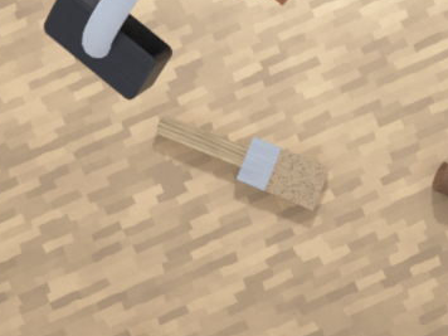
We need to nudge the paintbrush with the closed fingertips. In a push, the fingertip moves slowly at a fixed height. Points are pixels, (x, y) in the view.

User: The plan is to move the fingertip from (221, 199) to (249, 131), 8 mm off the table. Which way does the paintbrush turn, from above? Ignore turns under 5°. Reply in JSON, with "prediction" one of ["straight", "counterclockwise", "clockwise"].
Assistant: {"prediction": "clockwise"}
